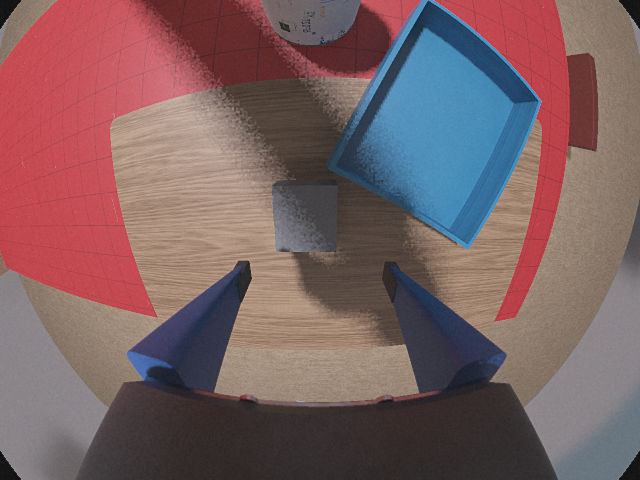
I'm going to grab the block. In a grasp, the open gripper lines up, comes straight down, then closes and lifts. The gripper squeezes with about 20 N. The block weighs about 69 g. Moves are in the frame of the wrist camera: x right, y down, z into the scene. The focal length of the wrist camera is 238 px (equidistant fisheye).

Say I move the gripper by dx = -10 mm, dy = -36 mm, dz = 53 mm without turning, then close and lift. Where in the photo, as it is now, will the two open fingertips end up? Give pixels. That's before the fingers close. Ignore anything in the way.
[257, 218] and [353, 218]

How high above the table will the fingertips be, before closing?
22 mm

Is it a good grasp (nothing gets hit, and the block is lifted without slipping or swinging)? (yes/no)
yes
